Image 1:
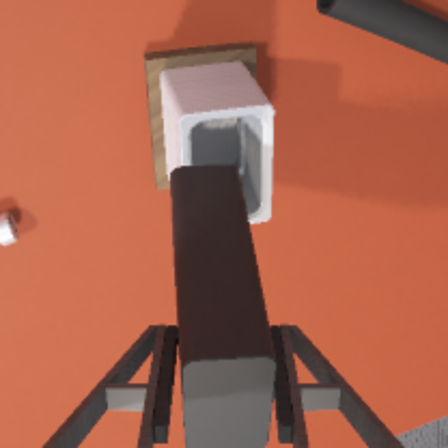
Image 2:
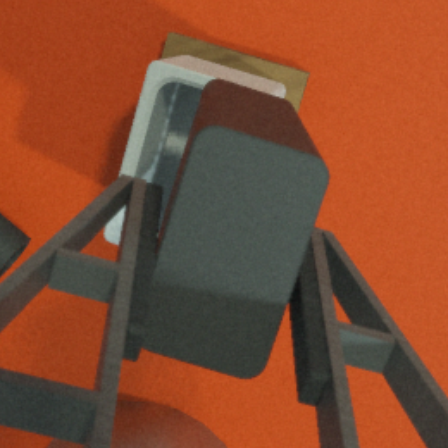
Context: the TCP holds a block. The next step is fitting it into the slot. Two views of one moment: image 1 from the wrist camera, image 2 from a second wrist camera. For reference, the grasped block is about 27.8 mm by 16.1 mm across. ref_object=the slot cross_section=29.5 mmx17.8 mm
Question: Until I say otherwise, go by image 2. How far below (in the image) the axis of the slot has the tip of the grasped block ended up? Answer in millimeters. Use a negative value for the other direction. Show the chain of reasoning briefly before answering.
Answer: Tip at (228, 166), slot at (185, 169)
Gap along the axis ≈ 9.6 mm
Pushed straight in, it lands at (236, 158)
Its miss has a component of 11.8 px toward the top of the picture
Scale that way ≈ 5.5 px/mm
Offset = 11.8 / 5.5 = 2.1 mm
So: -2.1
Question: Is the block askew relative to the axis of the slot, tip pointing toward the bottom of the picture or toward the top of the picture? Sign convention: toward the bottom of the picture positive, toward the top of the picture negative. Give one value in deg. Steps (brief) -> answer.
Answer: Tip at (228, 166)
50 mm back along its center line: (230, 236)
If it were straight, that would be at (171, 224)
The difference has a component of 11.3 px toward the bottom of the picture
At about 7.95 px/mm, that's 11.3 / 7.95 = 1.4 mm
Its tail end leans asin(1.4 / 50) = 2° that way, so its tip points toward the top of the picture
So: -2
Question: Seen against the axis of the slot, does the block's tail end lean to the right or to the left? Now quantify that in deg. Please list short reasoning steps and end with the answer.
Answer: Tip at (228, 166)
50 mm back along its center line: (230, 236)
If it were straight, that would be at (171, 224)
The difference has a component of 58.2 px to the right
At about 8.0 px/mm, that's 58.2 / 8.0 = 7.3 mm
Its tail end leans asin(7.3 / 50) = 8° that way, so its tip points to the left
So: 8 degrees right
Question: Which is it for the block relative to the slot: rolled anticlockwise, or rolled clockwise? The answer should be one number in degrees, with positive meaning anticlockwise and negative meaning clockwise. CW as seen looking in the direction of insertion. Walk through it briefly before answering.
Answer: Across its tip, its midline runs from (183, 152) to (273, 180)
Matched to the slot, that would run from (182, 153) to (273, 179)
So it's rolled about 2° clockwise
So: -2
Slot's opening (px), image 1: (228, 172)
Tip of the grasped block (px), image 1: (204, 213)
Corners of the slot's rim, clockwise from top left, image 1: (191, 125), (263, 115), (261, 214), (196, 225)
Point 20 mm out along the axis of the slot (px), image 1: (249, 217)
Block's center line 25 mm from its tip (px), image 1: (213, 282)
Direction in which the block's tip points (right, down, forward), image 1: [-0.09, -0.70, 0.71]
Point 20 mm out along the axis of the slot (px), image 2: (162, 187)
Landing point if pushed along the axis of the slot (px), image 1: (196, 192)
